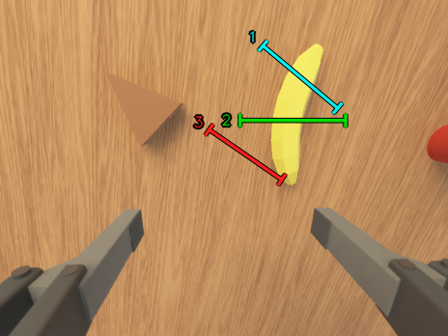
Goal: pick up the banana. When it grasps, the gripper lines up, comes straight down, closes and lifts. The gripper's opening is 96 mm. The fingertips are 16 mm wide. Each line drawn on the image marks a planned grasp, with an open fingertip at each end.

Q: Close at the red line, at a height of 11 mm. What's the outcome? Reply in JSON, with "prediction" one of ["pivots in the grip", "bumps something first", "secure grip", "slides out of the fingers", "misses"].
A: {"prediction": "bumps something first"}
